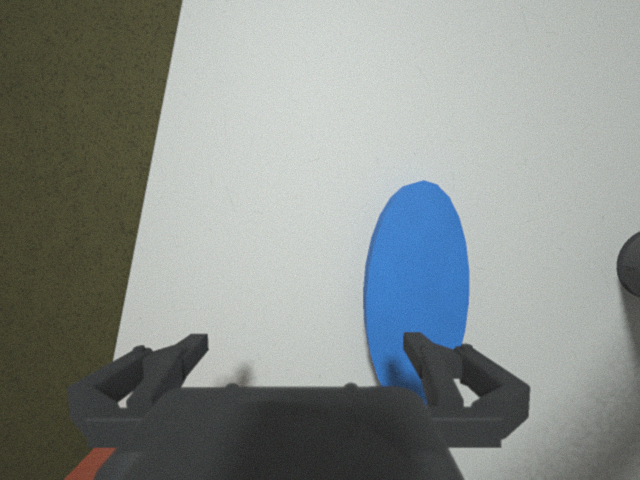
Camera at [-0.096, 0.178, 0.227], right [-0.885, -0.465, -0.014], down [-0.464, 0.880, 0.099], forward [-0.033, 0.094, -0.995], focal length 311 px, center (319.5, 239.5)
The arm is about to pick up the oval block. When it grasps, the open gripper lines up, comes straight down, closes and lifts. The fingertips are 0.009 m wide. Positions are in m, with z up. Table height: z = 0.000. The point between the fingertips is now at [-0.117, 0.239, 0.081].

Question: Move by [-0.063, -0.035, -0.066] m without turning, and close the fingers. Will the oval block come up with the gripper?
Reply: Yes.

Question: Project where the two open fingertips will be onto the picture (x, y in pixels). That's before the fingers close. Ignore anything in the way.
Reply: [346, 300] and [483, 299]

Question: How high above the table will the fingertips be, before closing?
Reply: 0.015 m
